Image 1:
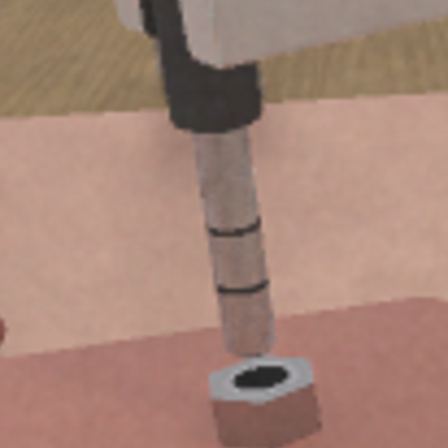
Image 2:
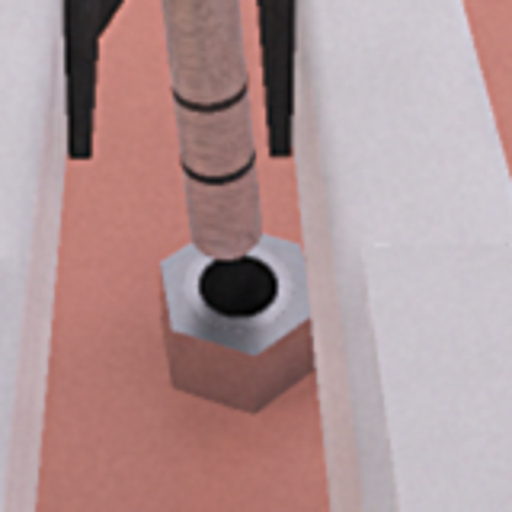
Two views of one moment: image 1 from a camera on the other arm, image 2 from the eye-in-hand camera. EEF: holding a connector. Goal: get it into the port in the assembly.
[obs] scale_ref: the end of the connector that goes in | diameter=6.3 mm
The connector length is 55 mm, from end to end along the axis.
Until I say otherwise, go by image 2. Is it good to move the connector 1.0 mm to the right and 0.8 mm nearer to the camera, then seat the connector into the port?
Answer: No. Swing the connector's upper end 5° to the right, pivoting on its tip. Then make that move, and slide it straight in.
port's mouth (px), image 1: [261, 378]
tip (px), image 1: [251, 349]
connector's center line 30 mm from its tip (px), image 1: [217, 115]
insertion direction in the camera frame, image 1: [0.09, 0.86, 0.50]
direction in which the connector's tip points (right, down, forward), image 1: [0.05, 0.82, 0.57]
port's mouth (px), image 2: [238, 285]
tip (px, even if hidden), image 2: [227, 238]
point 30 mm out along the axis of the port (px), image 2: [241, 2]
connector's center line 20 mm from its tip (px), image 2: [206, 52]
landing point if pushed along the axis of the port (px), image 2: [227, 278]
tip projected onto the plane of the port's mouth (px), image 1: [257, 382]

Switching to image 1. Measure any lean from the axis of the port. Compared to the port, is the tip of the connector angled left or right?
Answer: Left.

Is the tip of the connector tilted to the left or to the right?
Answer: The tip is tilted to the left.

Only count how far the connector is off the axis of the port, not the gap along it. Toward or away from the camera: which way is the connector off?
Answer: Toward the camera

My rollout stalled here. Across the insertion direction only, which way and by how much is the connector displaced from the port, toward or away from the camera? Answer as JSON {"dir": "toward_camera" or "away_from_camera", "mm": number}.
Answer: {"dir": "toward_camera", "mm": 1.2}
